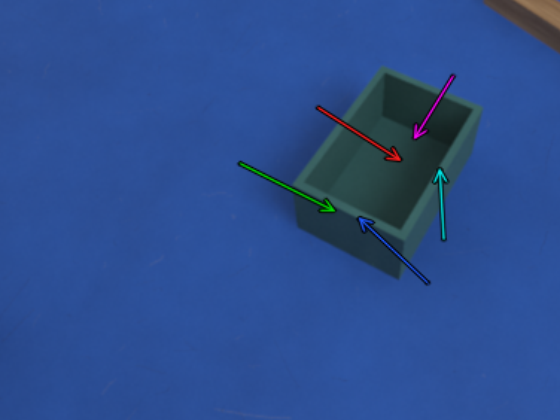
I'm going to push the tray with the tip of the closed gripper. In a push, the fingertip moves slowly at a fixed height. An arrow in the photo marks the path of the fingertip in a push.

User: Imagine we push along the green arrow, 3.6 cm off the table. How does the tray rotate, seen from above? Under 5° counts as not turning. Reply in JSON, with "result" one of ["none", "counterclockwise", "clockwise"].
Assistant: {"result": "counterclockwise"}
